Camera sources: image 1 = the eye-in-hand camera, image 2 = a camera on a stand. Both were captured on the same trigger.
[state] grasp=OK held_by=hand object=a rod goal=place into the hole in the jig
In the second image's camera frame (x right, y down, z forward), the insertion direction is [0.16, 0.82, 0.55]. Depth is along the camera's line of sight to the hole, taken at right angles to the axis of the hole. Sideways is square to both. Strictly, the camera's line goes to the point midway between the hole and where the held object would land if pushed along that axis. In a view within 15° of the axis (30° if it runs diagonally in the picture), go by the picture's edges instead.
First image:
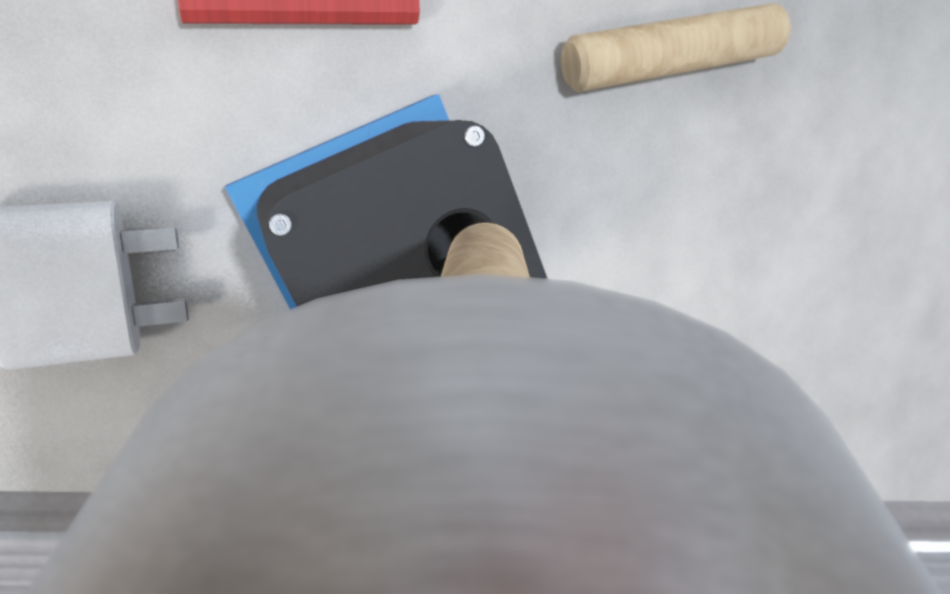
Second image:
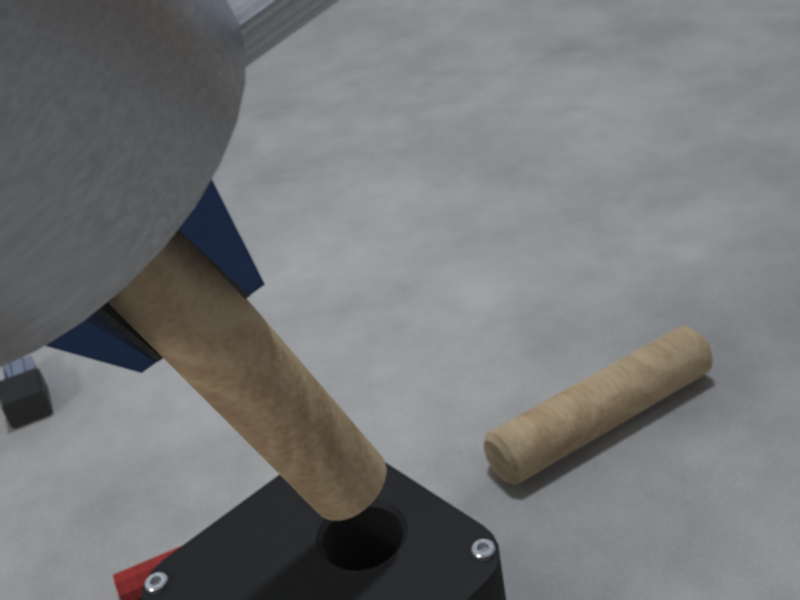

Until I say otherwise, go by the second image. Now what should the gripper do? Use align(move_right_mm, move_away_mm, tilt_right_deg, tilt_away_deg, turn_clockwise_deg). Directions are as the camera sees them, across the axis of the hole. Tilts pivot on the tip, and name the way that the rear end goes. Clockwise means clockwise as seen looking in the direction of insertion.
align(-0.9, 0.1, 20, 3, 0)
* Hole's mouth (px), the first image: (463, 248)
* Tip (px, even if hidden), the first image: (485, 258)
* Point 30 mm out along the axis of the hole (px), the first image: (505, 270)
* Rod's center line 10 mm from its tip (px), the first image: (485, 267)
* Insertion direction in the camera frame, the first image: [-0.33, -0.23, 0.91]
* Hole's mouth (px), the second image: (361, 533)
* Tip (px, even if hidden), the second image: (353, 488)
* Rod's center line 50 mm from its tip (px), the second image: (220, 343)
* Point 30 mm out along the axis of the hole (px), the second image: (335, 436)
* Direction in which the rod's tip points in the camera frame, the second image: [0.47, 0.66, 0.59]
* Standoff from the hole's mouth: 14.5 mm
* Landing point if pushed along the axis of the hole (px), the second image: (365, 533)
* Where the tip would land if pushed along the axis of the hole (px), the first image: (466, 249)
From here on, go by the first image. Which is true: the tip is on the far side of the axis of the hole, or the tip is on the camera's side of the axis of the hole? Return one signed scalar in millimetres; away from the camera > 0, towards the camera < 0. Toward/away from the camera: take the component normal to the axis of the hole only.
0.9
